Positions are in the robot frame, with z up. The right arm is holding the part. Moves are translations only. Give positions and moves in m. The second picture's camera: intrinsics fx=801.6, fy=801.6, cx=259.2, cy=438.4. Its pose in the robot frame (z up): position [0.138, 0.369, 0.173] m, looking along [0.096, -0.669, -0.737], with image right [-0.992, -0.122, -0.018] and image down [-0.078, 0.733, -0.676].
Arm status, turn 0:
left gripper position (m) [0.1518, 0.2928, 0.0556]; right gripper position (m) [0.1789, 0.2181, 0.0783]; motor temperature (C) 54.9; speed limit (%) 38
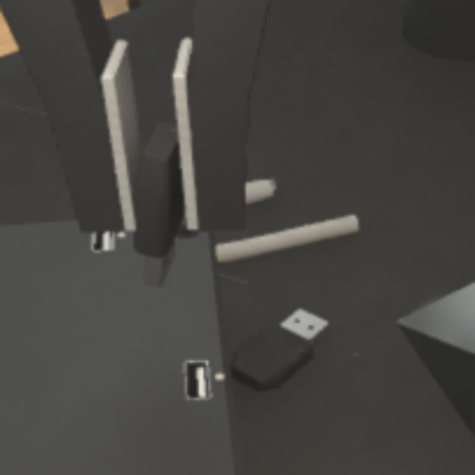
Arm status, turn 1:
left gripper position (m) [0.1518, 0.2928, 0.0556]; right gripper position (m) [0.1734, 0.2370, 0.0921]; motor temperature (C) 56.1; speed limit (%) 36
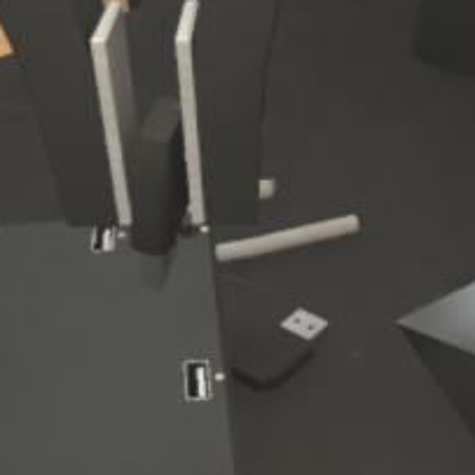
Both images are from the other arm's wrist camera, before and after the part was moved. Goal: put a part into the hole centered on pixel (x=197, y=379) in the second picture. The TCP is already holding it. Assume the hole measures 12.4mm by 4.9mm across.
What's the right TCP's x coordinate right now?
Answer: 0.1734 m
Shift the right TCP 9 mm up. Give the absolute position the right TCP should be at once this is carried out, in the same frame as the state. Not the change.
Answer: [0.1734, 0.2370, 0.1011]
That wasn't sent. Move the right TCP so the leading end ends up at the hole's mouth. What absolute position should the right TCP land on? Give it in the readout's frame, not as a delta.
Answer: [0.1677, 0.2375, 0.0618]
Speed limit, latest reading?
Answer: 36%
